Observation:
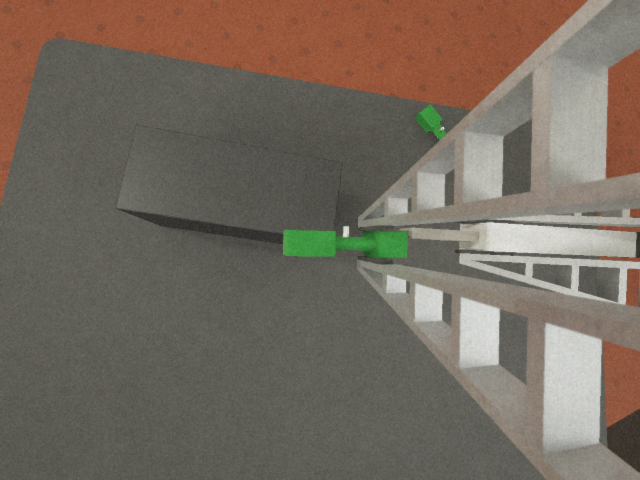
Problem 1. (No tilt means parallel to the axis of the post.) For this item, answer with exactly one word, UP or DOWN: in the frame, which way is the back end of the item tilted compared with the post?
DOWN

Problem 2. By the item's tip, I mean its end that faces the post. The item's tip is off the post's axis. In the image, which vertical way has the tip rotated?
Up

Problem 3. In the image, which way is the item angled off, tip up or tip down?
Tip up

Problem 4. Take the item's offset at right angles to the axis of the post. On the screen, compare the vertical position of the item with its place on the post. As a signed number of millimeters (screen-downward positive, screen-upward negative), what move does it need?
-4.7 mm

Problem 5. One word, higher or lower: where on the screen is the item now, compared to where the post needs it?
lower

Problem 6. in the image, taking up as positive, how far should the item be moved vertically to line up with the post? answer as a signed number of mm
+4.7 mm

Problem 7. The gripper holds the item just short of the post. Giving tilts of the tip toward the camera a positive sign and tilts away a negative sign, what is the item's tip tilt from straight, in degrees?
-3°

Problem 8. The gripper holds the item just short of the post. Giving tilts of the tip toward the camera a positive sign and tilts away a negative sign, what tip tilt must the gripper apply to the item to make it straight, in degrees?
+3°
